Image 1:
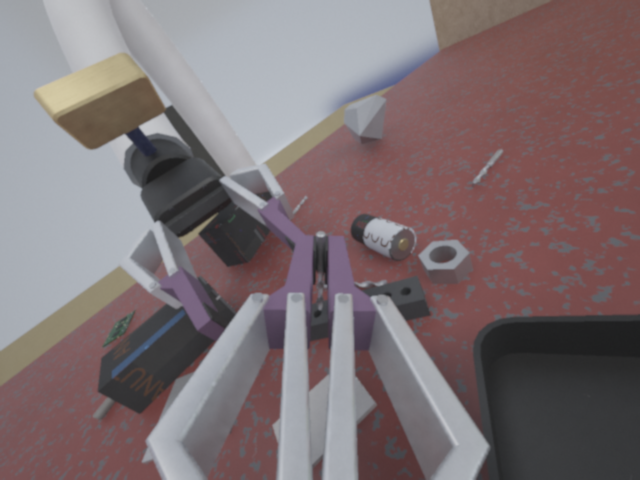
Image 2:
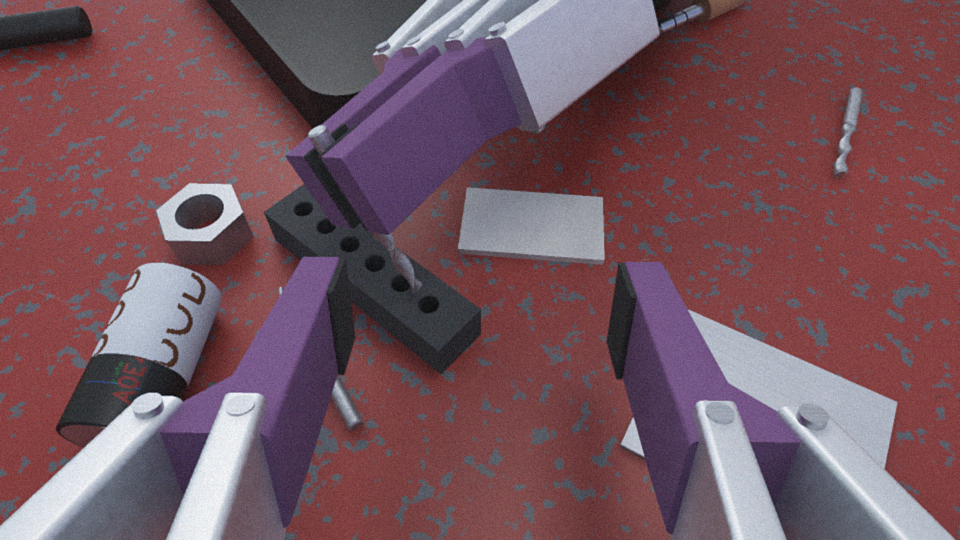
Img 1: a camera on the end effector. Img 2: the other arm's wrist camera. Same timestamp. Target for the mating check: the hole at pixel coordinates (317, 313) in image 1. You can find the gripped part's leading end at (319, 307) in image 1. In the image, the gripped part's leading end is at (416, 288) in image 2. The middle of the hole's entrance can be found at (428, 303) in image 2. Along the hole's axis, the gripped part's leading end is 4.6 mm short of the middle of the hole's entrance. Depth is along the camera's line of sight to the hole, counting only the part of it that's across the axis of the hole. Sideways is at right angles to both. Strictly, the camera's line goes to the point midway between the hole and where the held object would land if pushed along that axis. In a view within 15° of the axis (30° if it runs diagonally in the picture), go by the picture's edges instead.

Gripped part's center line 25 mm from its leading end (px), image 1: (320, 277)
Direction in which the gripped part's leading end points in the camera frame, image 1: [-0.01, 0.85, 0.53]
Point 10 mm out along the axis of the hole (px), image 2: (426, 285)
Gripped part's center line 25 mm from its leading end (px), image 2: (376, 224)
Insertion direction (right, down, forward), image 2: [0.00, 0.59, 0.81]
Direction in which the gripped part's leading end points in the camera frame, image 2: [0.39, 0.72, 0.58]
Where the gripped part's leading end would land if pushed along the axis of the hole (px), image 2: (418, 297)
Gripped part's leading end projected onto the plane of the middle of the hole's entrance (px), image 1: (322, 311)
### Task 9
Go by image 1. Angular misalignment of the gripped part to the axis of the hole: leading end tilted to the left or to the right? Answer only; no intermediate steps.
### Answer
Left
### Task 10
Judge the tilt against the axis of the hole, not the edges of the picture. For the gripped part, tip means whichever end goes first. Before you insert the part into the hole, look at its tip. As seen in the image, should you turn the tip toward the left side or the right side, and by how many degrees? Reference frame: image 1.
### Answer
The right side, 24.8 degrees
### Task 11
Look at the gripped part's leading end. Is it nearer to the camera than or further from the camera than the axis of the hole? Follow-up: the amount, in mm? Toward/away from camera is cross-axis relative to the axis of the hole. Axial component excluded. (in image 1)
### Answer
2.0 mm nearer
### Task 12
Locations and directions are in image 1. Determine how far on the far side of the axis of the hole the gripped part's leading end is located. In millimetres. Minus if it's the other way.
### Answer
-2.0
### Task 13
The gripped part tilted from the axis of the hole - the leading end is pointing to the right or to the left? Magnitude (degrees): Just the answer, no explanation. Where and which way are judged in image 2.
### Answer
20.2 deg right
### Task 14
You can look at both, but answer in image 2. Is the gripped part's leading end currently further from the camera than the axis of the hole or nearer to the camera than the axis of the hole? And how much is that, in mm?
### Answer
3.0 mm further
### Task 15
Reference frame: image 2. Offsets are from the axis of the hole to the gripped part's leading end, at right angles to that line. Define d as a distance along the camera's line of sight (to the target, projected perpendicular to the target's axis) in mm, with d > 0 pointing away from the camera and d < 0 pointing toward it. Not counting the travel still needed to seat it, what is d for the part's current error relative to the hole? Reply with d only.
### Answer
3.0
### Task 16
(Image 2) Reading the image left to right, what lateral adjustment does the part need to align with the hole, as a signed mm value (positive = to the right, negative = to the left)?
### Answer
+2.8 mm
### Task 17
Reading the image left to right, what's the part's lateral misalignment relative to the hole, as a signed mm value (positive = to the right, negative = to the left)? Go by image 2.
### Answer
-2.8 mm
